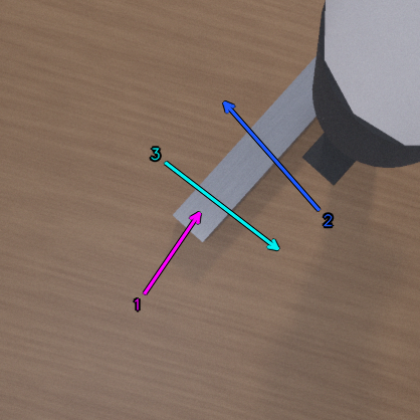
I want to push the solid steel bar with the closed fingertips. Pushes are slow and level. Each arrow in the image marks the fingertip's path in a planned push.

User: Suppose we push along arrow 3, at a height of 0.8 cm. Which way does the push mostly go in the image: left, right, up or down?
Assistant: right

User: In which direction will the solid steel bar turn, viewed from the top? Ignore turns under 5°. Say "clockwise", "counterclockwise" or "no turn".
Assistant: counterclockwise
